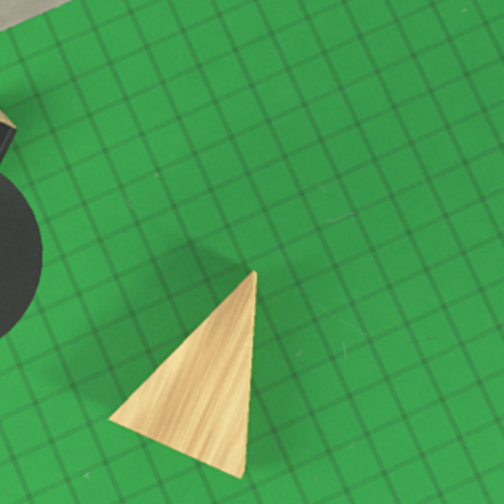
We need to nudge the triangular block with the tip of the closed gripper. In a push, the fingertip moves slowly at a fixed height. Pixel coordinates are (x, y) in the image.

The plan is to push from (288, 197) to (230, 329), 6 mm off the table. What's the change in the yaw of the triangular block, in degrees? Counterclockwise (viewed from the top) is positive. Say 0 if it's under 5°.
0
